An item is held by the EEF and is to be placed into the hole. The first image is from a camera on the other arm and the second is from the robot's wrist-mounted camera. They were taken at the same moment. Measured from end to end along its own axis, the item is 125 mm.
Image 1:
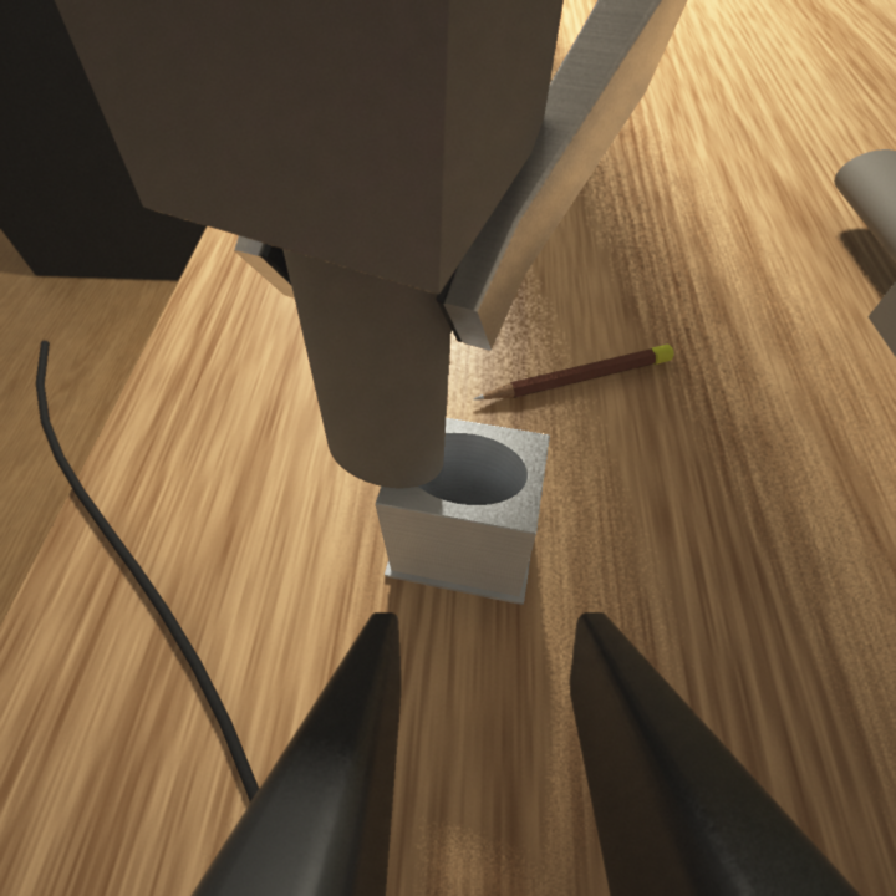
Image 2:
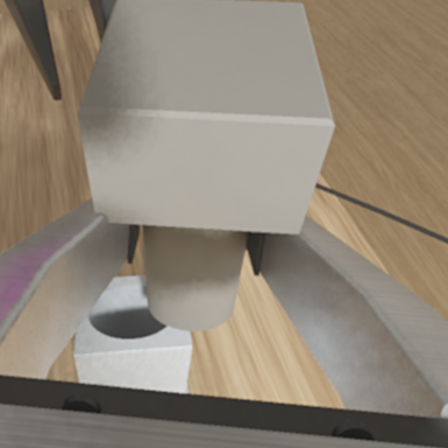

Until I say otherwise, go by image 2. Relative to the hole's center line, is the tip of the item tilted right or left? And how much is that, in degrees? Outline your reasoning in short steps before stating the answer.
Tip at [190, 303]
50 mm back along its center line: [195, 233]
If it were straight, that would be at [200, 230]
The difference has a component of 5.5 px left
At about 2.77 px/mm, that's 5.5 / 2.77 = 2.0 mm
Its tail end leans asin(2.0 / 50) = 2° that way, so its tip points right
=> Right, 2°
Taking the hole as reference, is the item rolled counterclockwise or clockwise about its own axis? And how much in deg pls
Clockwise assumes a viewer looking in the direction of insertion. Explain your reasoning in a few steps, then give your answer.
Across its tip, its midline runs from [148, 300] to [233, 306]
Matched to the hole, that would run from [147, 306] to [232, 299]
So it's rolled about 10° clockwise
=> Clockwise, 10°
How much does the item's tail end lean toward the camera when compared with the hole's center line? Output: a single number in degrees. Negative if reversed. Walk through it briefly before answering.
If it were straight, the item would be seen about 31° from end-on
It's seen about 29° from end-on
Its tail end leans 31 - 29 = 2° toward the camera, so its tip points away from the camera
=> 2
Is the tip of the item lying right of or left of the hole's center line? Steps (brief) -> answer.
Tip at [190, 303], hole at [132, 311]
Gap along the axis ≈ 2.6 mm
Pushed straight in, it lands at [190, 306]
Its miss has a component of 57.6 px right
Scale that way ≈ 2.28 px/mm
Offset = 57.6 / 2.28 = 25.3 mm
=> Right
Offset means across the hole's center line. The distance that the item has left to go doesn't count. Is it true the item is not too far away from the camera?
No
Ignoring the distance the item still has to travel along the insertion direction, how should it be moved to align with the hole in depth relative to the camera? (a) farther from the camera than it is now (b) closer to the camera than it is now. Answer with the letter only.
b
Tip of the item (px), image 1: [385, 449]
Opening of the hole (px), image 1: [466, 467]
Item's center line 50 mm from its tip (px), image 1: [374, 327]
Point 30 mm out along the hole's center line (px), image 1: [468, 406]
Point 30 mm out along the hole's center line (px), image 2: [131, 271]
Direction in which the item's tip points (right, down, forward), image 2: [0.00, 0.69, 0.72]
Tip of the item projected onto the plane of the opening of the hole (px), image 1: [386, 454]
